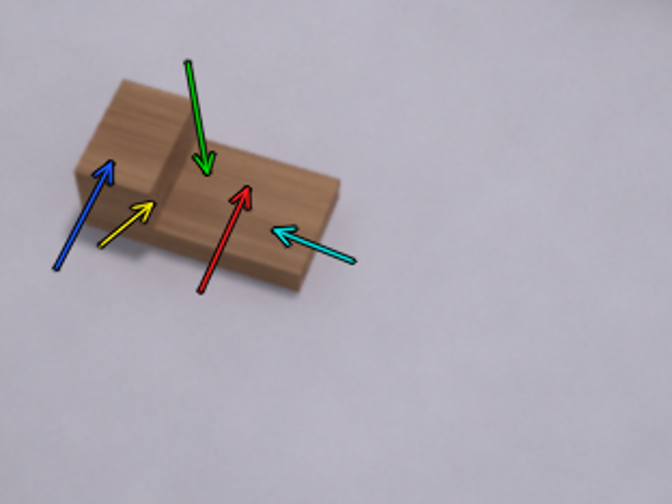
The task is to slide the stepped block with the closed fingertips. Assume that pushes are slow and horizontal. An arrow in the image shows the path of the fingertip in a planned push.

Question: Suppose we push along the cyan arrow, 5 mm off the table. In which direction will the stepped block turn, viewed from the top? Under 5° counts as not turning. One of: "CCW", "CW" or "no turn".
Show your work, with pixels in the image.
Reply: The push goes from [352, 261] to [275, 230].
In the image, it goes mostly left.
The center of mass is at [184, 184]. Projected to the push's height, it's at [185, 196].
The push's line passes through the center of mass.
Pushing left, through the center of mass, slides it with almost no turn.
Answer: no turn
